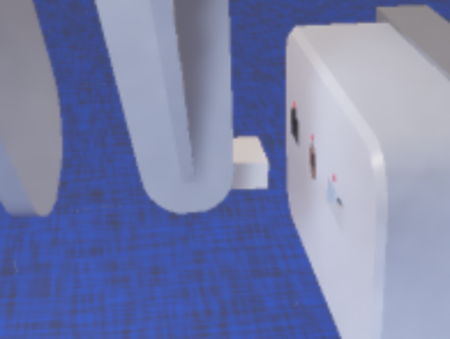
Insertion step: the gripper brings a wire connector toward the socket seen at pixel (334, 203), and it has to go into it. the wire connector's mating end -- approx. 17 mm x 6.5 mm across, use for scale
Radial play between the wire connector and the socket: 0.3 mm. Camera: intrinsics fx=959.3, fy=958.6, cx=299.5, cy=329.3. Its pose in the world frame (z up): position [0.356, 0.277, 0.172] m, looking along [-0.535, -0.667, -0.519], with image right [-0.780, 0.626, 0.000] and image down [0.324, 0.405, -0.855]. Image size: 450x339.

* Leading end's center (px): (263, 162)
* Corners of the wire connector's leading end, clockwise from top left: (258, 137), (268, 162), (267, 188), (258, 162)
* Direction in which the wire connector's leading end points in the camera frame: [0.98, -0.05, 0.17]
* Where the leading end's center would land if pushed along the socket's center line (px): (323, 158)
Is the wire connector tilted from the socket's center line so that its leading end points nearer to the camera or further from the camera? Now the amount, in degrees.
Further, 1°
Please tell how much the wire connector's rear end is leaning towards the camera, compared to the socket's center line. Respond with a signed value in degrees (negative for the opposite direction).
1
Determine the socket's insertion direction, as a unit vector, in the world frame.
[-0.88, 0.48, 0.00]
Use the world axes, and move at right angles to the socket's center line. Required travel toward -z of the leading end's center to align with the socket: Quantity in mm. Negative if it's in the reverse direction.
6
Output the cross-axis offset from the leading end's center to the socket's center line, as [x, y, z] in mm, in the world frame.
[6.3, 11.6, -6.3]
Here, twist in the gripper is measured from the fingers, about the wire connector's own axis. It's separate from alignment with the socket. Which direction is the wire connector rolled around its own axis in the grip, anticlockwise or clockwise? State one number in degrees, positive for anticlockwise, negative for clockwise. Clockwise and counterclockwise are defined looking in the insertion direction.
7
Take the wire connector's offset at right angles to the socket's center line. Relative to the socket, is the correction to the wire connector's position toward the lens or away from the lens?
Toward the lens
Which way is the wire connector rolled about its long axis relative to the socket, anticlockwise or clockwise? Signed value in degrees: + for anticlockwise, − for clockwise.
0
